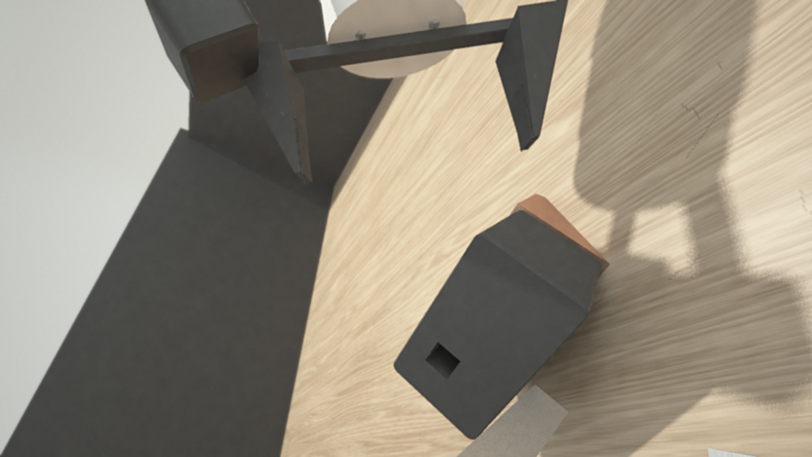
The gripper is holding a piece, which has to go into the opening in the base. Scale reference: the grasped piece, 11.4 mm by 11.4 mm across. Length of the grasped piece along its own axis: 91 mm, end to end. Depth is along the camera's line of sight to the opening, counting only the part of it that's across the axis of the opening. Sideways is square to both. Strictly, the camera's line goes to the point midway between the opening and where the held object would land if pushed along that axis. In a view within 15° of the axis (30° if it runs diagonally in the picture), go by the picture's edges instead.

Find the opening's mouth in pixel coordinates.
(442, 360)
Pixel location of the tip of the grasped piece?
(541, 411)
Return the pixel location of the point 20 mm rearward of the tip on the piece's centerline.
(519, 437)
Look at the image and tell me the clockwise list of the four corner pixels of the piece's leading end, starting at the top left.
(535, 384), (568, 411), (548, 439), (516, 411)
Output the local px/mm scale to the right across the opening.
2.4
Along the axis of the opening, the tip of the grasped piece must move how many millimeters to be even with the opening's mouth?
23.3 mm
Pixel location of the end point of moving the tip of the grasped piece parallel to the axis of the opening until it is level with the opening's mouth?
(555, 373)
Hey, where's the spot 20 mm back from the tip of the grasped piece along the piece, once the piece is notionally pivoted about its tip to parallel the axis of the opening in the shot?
(526, 455)
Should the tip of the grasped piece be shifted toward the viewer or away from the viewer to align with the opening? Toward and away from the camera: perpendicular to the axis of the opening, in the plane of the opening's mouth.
away
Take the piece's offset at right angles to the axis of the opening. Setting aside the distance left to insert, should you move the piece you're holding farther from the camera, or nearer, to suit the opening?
Farther
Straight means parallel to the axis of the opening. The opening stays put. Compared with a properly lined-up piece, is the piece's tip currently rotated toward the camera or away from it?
The tip is rotated 9° away from the camera.
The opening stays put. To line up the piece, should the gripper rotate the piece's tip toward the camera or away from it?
Rotate the tip 9° toward the camera.
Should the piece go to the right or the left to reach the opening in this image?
The left
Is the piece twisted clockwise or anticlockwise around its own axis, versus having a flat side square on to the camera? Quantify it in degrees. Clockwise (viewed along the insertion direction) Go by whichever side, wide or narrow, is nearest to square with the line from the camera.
4° anticlockwise
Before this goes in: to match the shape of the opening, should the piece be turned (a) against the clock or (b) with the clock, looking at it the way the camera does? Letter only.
b
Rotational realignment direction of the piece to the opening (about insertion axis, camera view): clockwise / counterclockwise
clockwise
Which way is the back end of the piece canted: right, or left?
It's canted left.
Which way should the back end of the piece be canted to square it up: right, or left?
It should be canted right.
